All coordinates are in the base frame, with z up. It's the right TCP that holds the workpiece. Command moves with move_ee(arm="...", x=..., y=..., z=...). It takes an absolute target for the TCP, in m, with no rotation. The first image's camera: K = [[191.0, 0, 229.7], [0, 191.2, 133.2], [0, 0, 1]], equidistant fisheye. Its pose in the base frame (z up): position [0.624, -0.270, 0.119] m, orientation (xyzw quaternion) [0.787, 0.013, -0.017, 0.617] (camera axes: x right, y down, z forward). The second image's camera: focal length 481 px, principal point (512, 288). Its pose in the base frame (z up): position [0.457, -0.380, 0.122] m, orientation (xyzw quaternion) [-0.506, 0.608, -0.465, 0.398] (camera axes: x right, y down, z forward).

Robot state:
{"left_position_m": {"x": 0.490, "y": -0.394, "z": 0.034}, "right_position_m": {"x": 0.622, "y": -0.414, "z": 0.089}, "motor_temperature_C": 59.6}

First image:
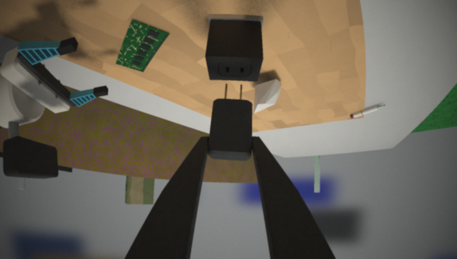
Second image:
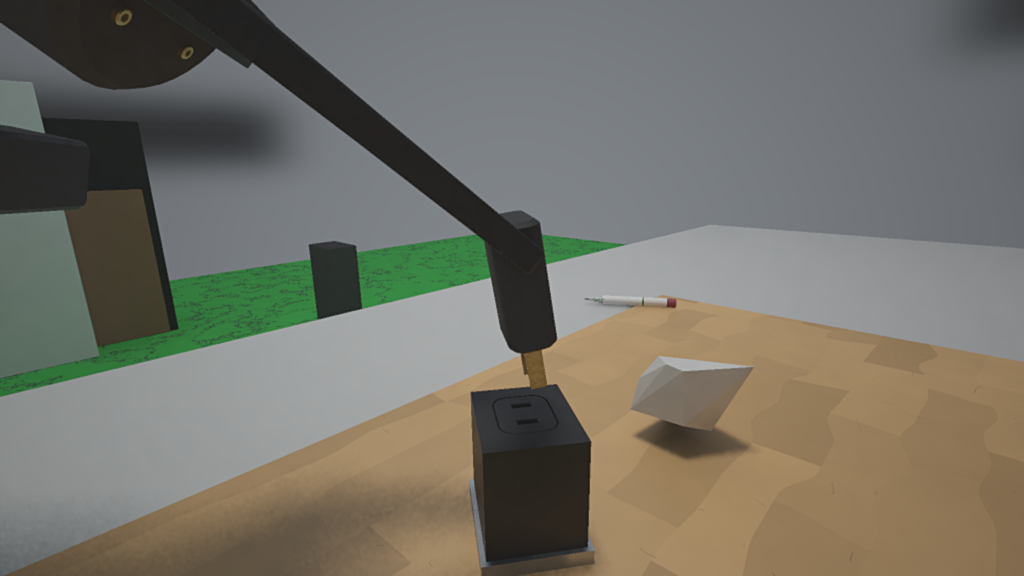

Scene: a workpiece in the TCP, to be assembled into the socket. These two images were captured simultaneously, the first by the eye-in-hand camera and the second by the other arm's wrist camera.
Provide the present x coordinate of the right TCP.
0.622 m
